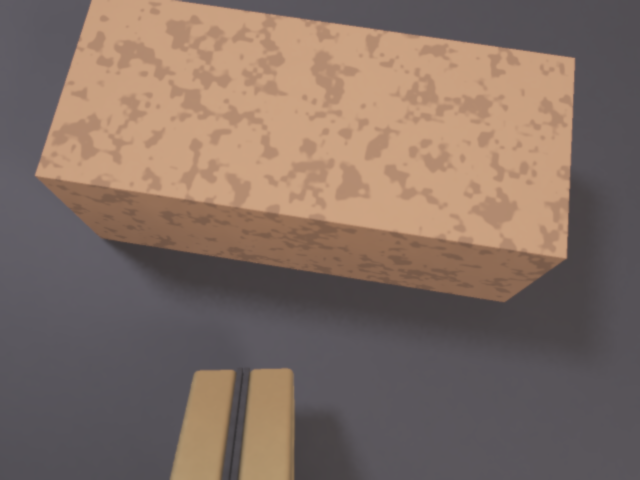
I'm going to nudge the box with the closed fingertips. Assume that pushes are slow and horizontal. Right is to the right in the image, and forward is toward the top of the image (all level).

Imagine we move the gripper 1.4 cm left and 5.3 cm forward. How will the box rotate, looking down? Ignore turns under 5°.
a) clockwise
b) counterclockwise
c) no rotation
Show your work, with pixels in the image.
The push goes from [245, 390] to [178, 83].
In the image, it goes mostly up.
The center of mass is at [314, 156]. Projected to the push's height, it's at [314, 164].
The push's line passes left of the center of mass.
Pushing up, left of the center of mass, turns it clockwise.
Answer: a
